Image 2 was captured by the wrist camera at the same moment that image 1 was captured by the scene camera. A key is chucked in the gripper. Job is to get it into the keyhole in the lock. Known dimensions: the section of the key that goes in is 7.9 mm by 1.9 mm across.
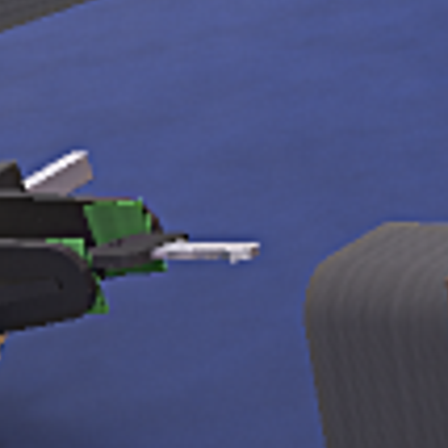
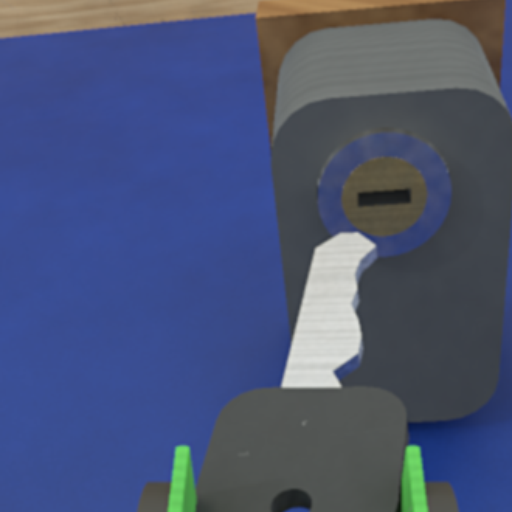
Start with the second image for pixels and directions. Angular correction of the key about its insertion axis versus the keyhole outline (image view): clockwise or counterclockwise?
clockwise

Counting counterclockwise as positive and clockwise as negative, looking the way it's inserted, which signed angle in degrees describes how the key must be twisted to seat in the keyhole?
-4°

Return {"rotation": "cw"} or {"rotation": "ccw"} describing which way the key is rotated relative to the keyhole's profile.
{"rotation": "ccw"}

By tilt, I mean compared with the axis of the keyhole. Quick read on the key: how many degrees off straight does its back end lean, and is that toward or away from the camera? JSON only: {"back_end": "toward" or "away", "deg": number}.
{"back_end": "away", "deg": 5}

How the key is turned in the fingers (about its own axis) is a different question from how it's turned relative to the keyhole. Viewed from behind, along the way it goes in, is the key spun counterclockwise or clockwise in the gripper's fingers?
counterclockwise

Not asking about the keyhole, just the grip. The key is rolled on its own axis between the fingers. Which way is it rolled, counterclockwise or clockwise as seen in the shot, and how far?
Counterclockwise, 10°

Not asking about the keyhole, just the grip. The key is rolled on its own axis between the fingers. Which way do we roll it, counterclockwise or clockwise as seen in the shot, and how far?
Clockwise, 10°

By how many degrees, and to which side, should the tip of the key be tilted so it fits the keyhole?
9° to the left

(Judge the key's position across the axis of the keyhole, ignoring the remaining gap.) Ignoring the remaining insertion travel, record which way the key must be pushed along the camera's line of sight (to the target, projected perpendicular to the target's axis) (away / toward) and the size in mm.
Away, 10 mm

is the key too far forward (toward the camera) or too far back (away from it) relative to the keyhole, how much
too far forward, 10 mm

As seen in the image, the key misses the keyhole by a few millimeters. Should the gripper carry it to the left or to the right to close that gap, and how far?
To the right, 5 mm
